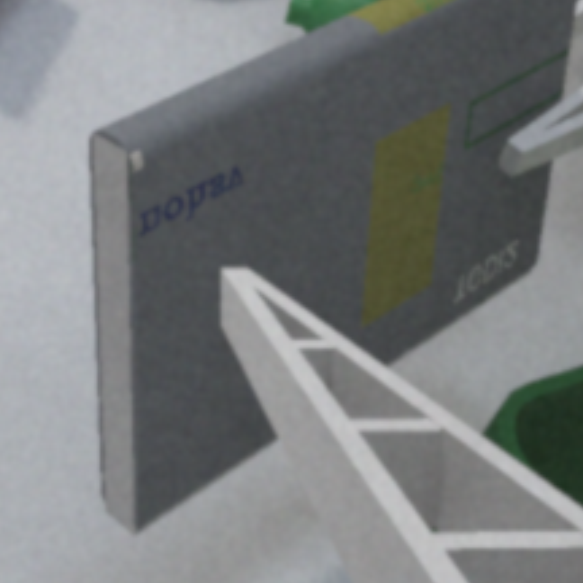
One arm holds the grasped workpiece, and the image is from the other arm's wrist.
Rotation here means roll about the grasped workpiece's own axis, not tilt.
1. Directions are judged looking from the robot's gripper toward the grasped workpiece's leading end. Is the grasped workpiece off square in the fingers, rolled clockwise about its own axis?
yes

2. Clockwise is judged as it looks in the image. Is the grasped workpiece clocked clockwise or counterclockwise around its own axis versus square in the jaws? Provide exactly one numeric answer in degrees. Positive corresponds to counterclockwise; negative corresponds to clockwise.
19

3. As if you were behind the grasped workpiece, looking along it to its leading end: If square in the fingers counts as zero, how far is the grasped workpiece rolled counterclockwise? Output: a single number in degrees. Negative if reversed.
-19
